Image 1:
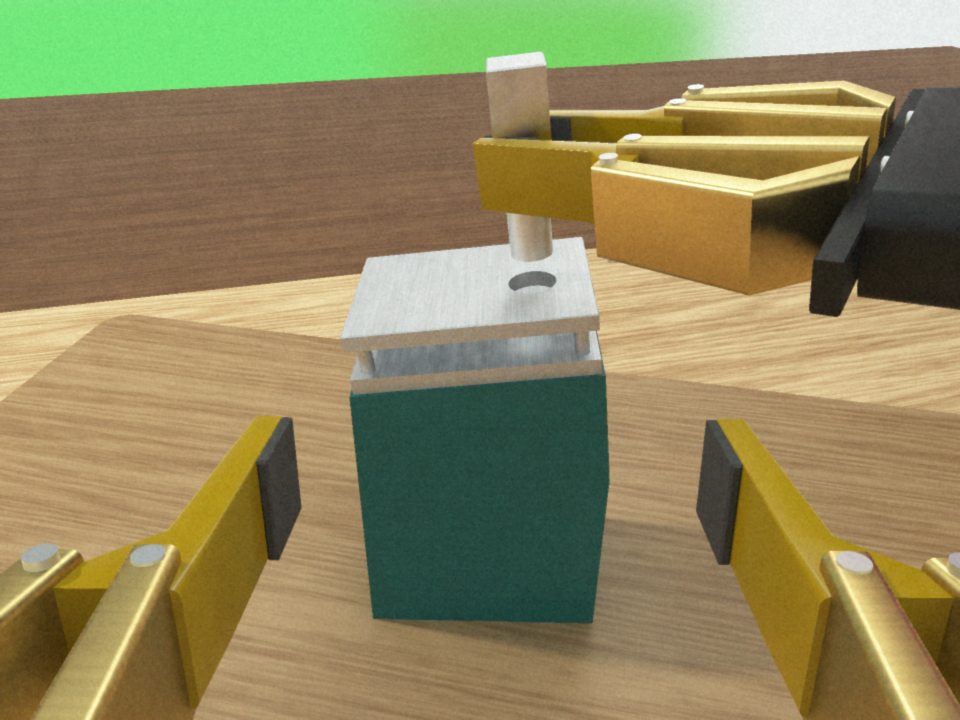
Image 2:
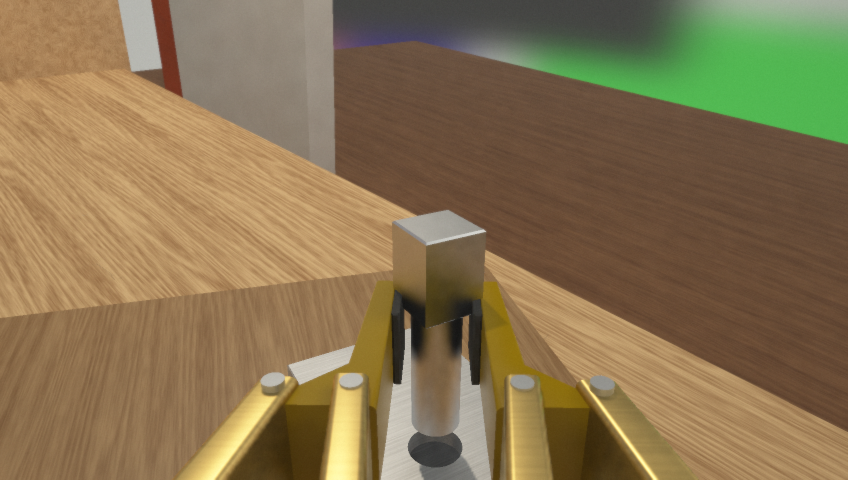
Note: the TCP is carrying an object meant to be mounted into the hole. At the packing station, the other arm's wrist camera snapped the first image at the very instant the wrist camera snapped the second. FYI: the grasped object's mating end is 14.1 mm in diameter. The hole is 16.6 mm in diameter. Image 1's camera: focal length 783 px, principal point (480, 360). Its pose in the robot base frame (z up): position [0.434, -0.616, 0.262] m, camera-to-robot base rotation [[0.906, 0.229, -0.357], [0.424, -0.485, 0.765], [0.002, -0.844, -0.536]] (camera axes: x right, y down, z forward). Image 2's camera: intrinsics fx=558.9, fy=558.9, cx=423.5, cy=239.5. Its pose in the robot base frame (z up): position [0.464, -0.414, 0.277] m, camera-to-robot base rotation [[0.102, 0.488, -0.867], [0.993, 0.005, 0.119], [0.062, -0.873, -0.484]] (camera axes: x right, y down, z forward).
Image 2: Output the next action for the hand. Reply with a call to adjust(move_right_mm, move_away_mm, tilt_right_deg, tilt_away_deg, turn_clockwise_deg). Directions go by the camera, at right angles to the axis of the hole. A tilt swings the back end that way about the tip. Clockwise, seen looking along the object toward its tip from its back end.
adjust(0.0, 0.9, 0, 0, 0)
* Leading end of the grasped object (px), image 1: (531, 252)
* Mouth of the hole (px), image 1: (532, 281)
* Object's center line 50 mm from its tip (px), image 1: (518, 100)
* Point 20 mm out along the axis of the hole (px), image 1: (527, 227)
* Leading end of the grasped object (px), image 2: (435, 419)
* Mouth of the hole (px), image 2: (435, 446)
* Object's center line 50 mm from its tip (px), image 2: (437, 266)
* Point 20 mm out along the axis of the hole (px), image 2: (435, 392)
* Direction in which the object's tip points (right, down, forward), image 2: [0.00, 0.92, 0.39]
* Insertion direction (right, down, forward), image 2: [0.00, 0.92, 0.39]
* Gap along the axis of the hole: 11.1 mm
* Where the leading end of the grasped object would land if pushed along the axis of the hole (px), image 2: (434, 448)
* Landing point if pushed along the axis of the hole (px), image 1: (534, 282)

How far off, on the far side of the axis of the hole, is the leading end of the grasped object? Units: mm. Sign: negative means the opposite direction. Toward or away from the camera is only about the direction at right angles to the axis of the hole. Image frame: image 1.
-0.5
